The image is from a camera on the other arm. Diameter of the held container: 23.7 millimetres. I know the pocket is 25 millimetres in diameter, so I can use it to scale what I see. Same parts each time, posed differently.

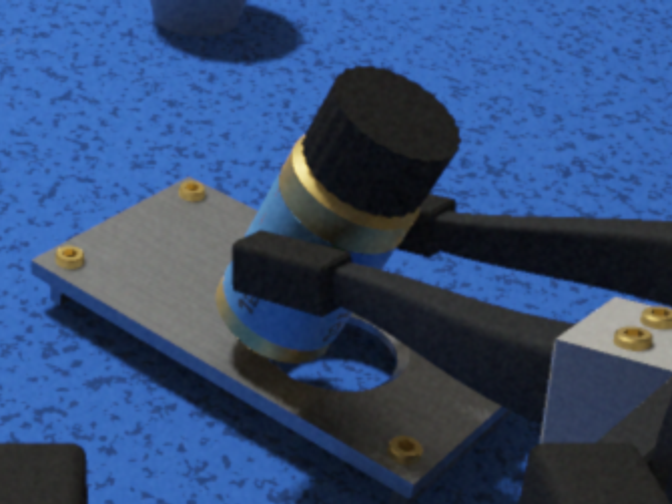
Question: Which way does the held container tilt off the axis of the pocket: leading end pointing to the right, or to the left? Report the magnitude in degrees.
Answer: Left, 18°
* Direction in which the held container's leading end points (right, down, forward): [-0.34, 0.57, 0.75]
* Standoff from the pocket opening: 5 mm

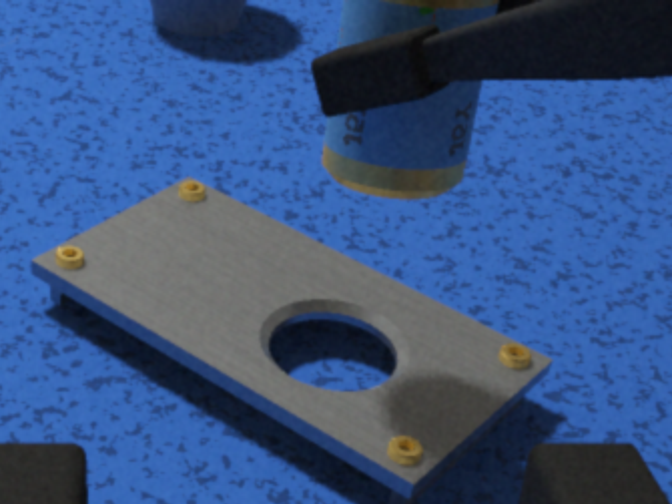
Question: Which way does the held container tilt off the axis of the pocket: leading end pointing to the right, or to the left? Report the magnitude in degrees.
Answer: Right, 3°
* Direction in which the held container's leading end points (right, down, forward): [-0.06, 0.85, 0.53]
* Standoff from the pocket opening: 37 mm

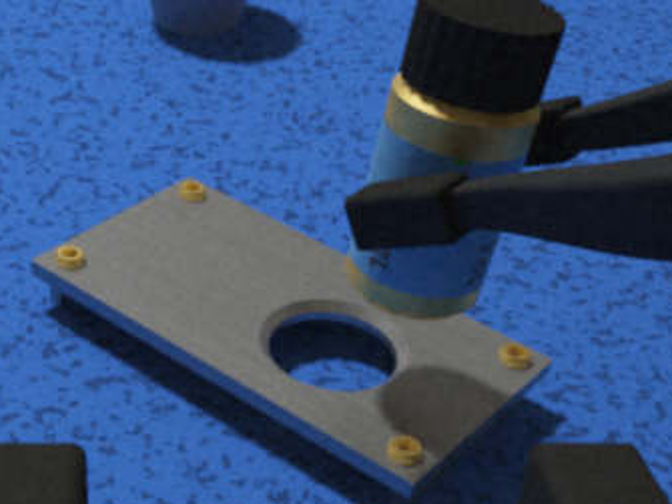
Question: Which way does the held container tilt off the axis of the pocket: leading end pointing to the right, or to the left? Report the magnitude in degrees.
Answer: Left, 2°
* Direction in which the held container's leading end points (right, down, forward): [-0.13, 0.77, 0.63]
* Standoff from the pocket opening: 18 mm

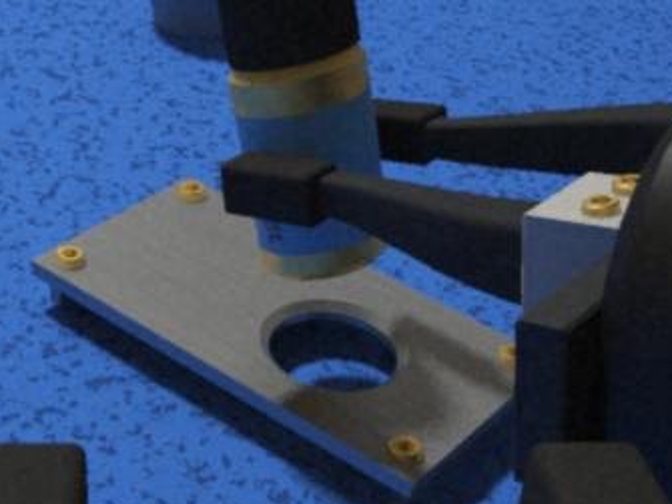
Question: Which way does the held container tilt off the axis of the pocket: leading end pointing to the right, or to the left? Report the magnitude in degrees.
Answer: Right, 19°
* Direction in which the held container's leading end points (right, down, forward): [0.22, 0.85, 0.48]
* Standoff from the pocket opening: 16 mm

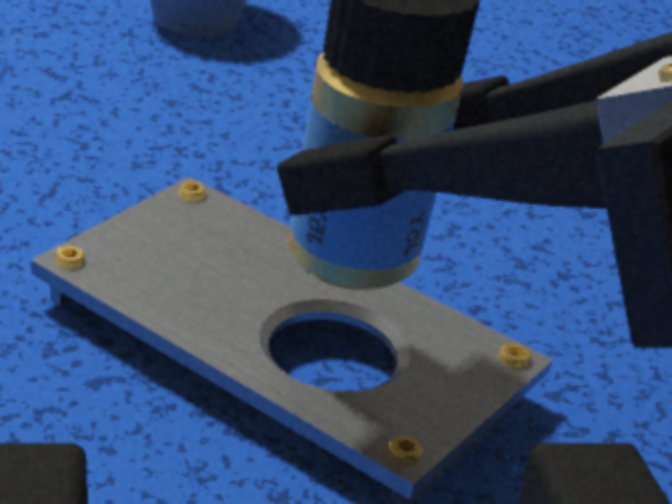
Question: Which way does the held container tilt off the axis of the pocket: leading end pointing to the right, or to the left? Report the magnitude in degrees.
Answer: 0°
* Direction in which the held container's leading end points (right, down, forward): [-0.06, 0.72, 0.69]
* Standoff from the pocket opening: 19 mm

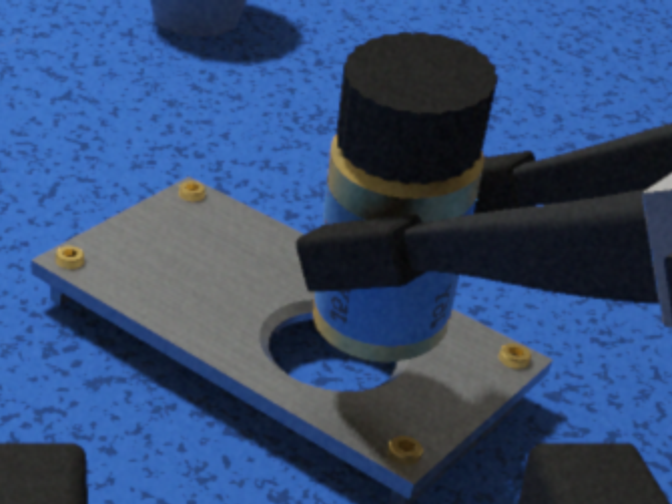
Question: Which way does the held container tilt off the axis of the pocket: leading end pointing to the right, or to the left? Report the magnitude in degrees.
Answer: Right, 3°
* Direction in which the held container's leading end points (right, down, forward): [0.02, 0.66, 0.75]
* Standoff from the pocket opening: 13 mm

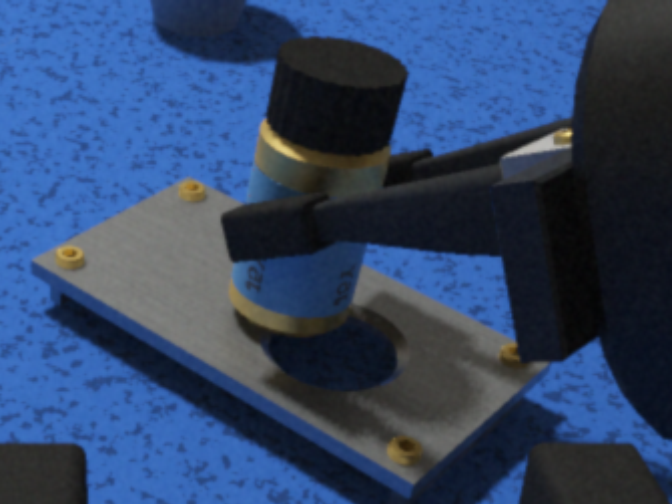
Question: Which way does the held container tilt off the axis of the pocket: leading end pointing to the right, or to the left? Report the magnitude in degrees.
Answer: Left, 3°
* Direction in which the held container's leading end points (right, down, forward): [-0.13, 0.77, 0.63]
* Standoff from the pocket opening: 1 mm

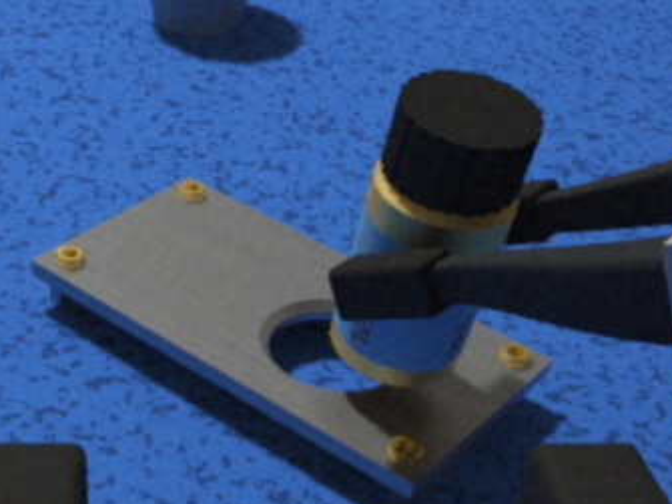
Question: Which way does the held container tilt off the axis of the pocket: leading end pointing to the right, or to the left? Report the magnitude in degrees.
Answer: Left, 3°
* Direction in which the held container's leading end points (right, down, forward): [-0.10, 0.67, 0.74]
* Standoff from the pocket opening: 6 mm
